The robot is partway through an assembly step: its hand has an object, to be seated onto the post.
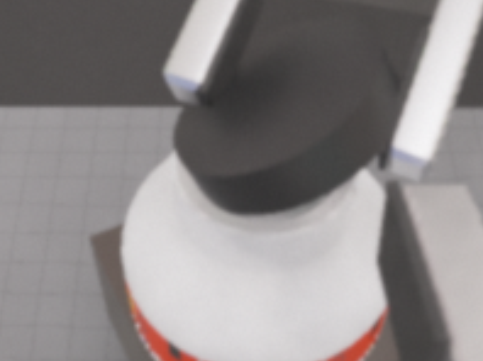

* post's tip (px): (265, 157)
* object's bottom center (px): (298, 131)
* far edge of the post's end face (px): (271, 91)
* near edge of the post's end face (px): (259, 233)
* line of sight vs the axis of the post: 39°
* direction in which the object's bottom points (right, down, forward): [0.49, 0.71, 0.51]
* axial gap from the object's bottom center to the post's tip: 24 mm
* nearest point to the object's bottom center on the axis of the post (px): (268, 96)
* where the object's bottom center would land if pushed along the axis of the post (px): (293, 192)
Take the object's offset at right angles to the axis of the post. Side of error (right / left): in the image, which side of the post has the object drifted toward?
Right
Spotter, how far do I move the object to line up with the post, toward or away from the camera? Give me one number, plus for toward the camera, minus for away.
-11 mm
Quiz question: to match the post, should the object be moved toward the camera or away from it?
Away from it
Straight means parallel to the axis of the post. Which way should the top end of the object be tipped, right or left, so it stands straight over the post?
It should be tipped right.
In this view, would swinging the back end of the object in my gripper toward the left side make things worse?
Yes
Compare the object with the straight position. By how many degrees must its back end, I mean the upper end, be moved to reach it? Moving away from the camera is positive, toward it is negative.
-11°
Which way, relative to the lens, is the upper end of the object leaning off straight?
Away from the lens
